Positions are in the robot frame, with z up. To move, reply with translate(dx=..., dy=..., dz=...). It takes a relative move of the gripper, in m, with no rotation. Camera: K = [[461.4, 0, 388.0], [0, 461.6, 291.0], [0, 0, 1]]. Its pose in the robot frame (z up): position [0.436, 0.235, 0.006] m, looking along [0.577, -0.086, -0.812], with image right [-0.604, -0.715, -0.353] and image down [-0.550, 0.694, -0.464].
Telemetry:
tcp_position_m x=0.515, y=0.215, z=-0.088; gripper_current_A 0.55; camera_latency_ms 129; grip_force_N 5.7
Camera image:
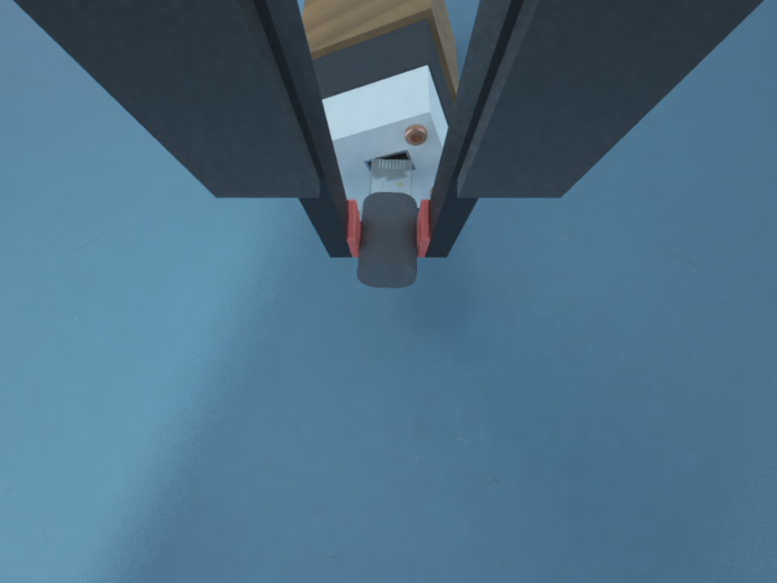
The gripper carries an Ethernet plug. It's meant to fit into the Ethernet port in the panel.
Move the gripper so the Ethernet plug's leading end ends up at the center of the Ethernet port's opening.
translate(dx=0.002, dy=-0.001, dz=-0.001)
